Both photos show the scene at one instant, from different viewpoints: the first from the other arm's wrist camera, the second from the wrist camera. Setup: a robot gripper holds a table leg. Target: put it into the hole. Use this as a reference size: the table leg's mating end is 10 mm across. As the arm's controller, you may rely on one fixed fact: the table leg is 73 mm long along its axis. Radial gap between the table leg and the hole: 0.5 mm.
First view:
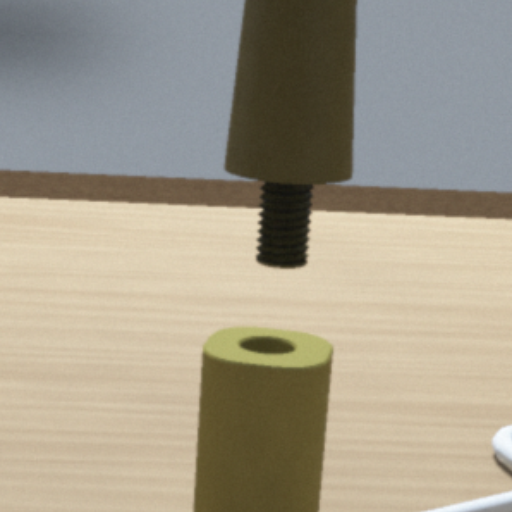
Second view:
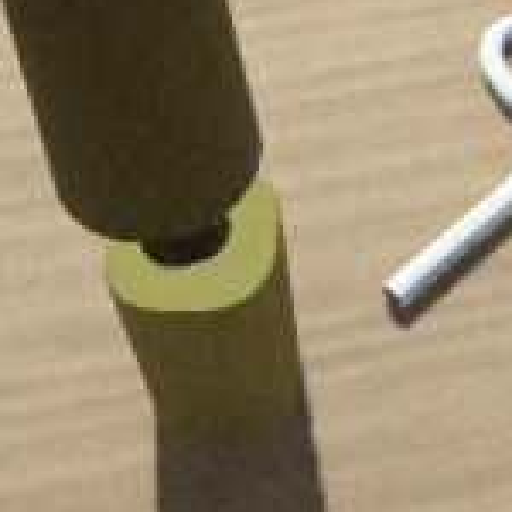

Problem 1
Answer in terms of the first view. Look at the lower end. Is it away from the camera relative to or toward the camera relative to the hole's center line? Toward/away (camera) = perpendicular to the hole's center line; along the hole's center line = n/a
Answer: Toward
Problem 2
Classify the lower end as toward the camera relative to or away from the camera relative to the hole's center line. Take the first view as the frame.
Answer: Toward
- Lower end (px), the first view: x=281, y=262
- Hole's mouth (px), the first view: x=267, y=344
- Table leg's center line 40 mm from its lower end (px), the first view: x=297, y=40
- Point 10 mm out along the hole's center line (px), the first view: x=271, y=296
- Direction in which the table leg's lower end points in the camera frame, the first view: [-0.05, 0.95, 0.31]
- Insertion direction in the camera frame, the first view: [-0.05, 0.95, 0.31]
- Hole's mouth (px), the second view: x=192, y=230
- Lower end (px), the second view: x=180, y=235
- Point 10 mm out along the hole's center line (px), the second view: x=182, y=191
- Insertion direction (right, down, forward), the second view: [0.00, 0.69, 0.72]
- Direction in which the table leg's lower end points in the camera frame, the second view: [0.00, 0.69, 0.72]
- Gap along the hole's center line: 20.4 mm
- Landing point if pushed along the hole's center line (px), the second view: x=201, y=315
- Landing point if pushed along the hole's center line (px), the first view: x=273, y=367
